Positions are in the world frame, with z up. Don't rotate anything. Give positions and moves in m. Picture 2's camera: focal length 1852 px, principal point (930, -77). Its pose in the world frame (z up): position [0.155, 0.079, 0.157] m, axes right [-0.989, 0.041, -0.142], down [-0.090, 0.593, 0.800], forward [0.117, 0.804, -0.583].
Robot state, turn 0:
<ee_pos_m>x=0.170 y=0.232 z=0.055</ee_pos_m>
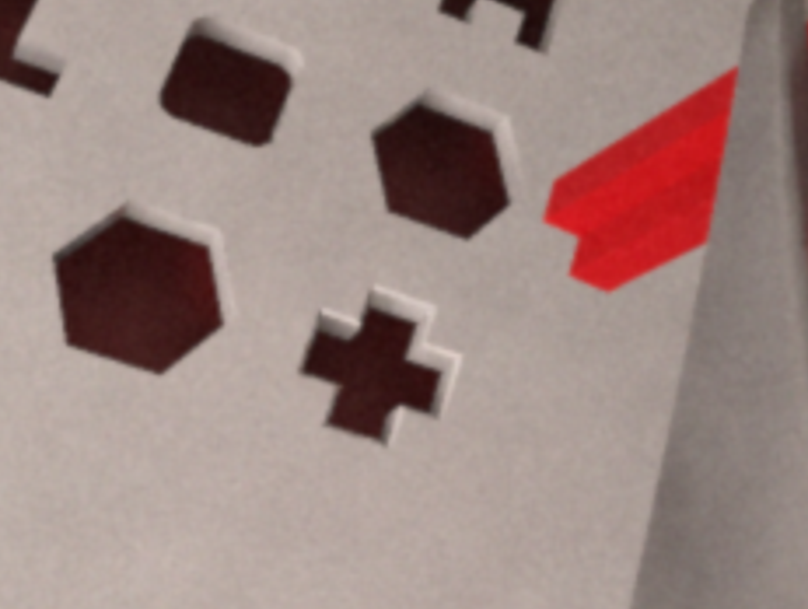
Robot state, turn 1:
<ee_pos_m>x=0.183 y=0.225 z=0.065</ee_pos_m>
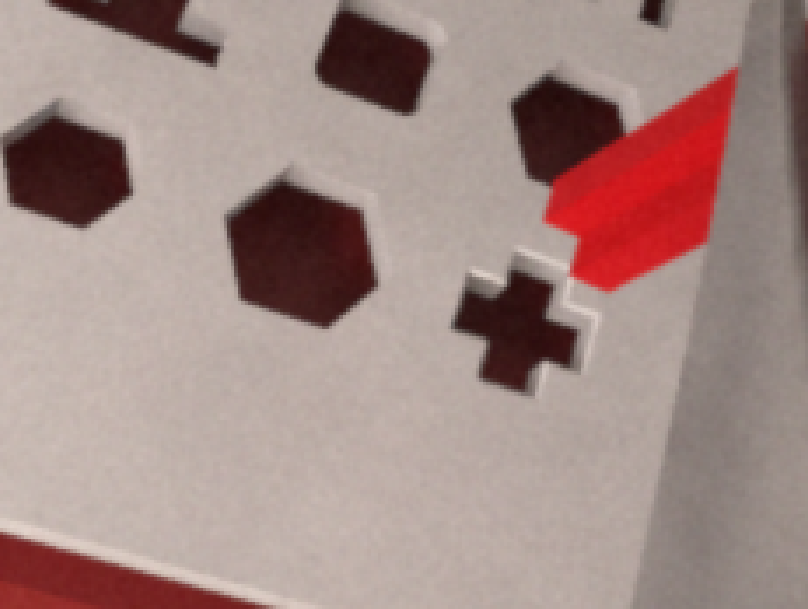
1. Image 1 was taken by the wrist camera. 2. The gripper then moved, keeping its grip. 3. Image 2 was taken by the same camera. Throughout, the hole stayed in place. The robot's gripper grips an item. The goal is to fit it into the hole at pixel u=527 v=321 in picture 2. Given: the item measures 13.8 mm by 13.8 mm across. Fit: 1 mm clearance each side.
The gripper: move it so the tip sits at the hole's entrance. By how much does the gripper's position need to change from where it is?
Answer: x=0.012 y=0.020 z=0.003

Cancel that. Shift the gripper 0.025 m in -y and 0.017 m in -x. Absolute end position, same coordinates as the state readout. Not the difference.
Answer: x=0.166 y=0.200 z=0.065

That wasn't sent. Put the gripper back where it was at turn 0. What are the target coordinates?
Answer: x=0.170 y=0.232 z=0.055
